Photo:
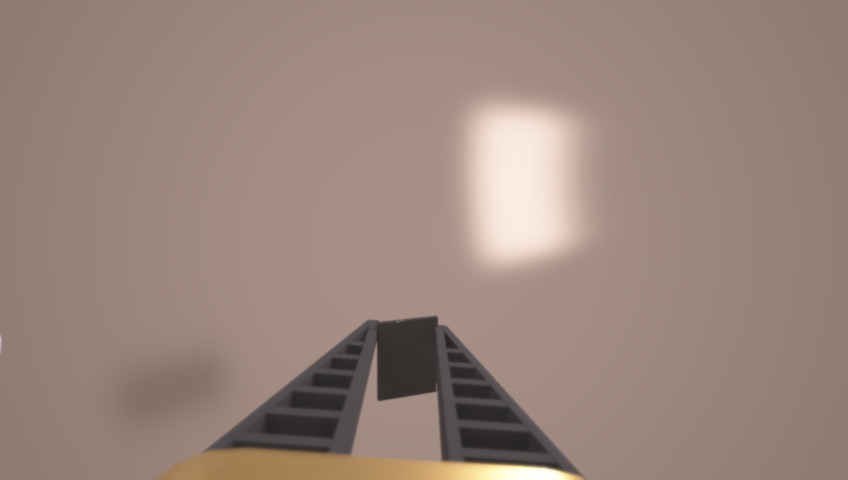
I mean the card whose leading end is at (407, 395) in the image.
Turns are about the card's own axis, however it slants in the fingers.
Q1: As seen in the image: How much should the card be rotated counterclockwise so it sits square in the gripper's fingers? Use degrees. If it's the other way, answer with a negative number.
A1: -18
